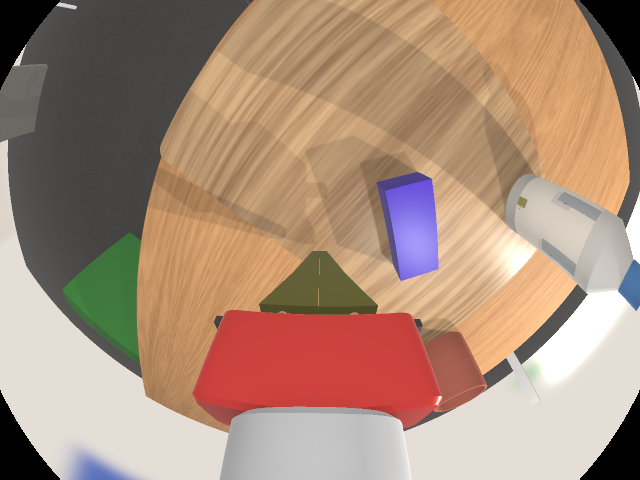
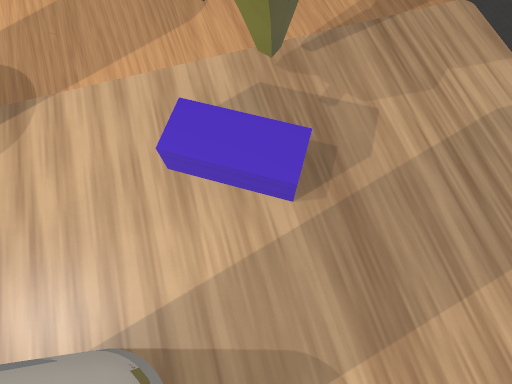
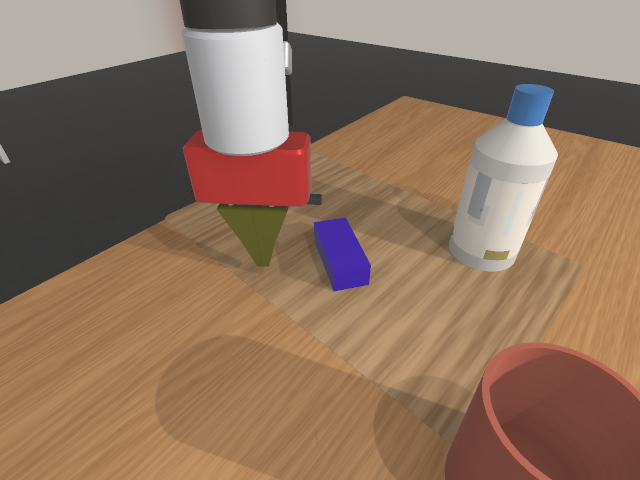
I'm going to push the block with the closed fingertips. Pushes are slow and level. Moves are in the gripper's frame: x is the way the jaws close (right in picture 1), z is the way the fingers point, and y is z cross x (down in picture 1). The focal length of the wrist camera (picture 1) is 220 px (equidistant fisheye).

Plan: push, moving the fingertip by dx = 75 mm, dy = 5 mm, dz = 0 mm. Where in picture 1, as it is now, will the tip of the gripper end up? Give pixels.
[406, 261]

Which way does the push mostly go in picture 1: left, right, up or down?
right

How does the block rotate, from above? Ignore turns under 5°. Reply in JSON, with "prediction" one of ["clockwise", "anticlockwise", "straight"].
{"prediction": "anticlockwise"}

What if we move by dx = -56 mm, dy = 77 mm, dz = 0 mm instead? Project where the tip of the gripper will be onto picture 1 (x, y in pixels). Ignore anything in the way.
[263, 318]

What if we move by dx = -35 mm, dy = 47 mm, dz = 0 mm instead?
[280, 298]
